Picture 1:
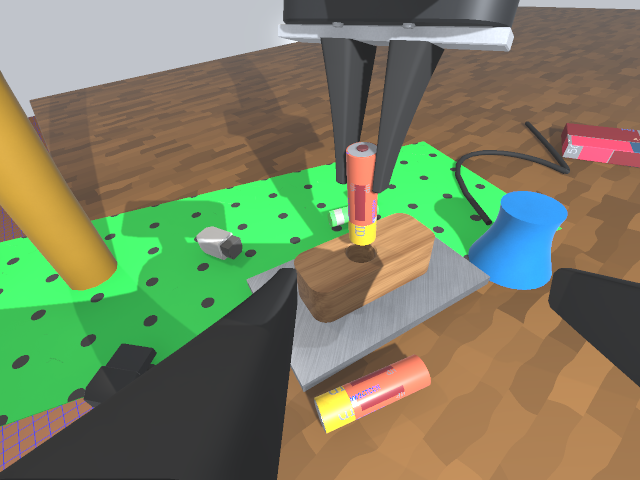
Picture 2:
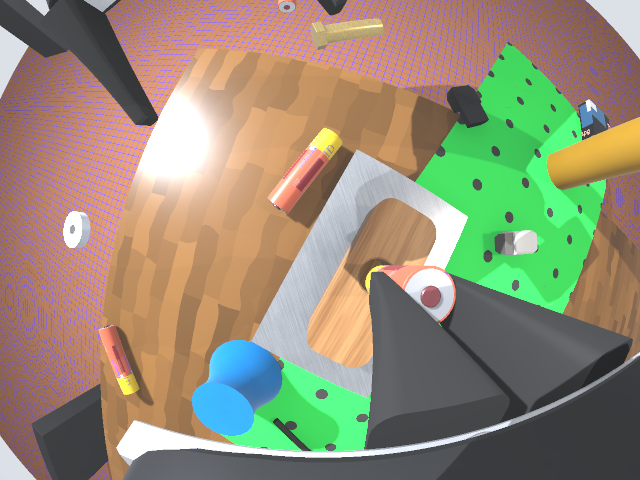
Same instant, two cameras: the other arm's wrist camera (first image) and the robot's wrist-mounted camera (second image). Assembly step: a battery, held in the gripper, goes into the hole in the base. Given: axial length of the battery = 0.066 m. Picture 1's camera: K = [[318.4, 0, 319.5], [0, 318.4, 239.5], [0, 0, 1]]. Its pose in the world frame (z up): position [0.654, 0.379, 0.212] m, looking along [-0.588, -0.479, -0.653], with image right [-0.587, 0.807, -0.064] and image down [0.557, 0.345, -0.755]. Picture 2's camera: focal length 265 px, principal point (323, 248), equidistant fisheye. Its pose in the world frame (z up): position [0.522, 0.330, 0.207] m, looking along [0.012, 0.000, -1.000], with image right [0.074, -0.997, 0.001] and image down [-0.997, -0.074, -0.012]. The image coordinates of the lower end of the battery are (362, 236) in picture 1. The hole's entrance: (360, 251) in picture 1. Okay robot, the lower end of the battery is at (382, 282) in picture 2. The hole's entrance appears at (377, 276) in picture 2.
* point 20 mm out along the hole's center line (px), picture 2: (385, 280)
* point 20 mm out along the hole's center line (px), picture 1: (361, 229)
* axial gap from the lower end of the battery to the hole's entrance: 12 mm
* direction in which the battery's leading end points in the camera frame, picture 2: [0.00, 0.06, 1.00]
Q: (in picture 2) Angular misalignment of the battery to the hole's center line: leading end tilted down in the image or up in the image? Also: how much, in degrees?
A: down, 2.9°
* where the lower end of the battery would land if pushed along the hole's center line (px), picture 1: (362, 249)
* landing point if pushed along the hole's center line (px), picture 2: (377, 280)
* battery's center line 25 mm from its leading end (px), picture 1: (362, 207)
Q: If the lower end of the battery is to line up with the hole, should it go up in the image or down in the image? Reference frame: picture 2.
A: up
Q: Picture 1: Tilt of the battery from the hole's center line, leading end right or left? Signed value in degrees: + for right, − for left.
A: 1.2
